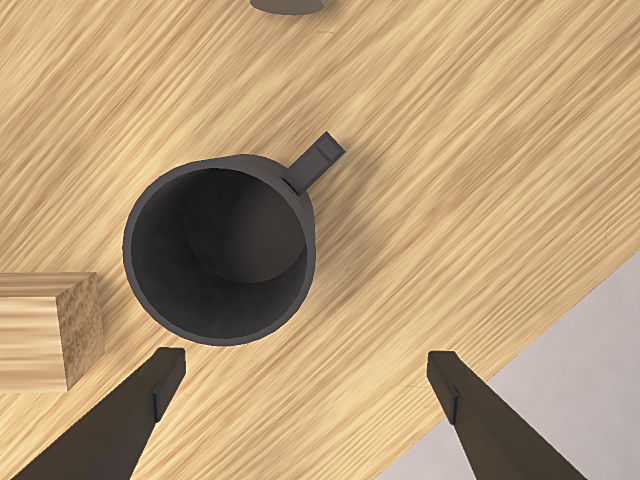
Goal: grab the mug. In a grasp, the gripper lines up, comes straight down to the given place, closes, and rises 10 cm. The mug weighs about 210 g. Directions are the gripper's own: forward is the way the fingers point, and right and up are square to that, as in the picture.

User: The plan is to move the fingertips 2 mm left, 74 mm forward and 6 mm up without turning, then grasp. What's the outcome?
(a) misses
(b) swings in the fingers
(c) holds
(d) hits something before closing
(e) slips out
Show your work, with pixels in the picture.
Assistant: Open fingertips: (229, 262) and (378, 264)
Their height above the table: 88 mm
Way in: clear.
Between the pads: nothing. They close 4 mm short of it.
Answer: a

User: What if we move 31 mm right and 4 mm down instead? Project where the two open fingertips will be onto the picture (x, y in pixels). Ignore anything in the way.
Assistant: (312, 378) and (547, 381)

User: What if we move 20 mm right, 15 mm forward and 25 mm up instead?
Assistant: (271, 251) and (492, 255)

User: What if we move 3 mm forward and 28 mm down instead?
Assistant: (192, 452) and (416, 454)
